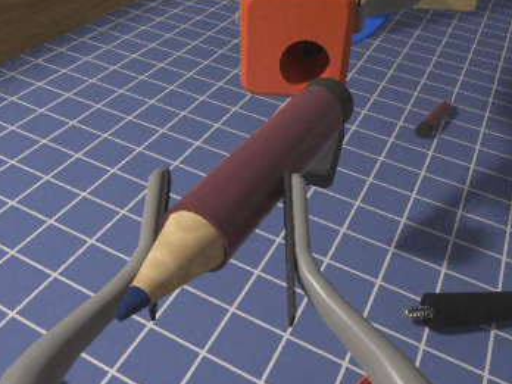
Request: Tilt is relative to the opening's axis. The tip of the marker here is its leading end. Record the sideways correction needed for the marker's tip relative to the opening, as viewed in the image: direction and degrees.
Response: Left, 20°

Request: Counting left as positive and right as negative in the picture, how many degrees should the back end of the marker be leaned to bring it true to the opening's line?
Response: -20°

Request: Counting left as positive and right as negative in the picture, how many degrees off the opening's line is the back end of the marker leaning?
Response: 20°

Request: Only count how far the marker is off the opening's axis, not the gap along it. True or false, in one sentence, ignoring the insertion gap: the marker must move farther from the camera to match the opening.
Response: True, it must move farther from the camera.

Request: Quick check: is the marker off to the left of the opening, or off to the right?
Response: It's off to the right.
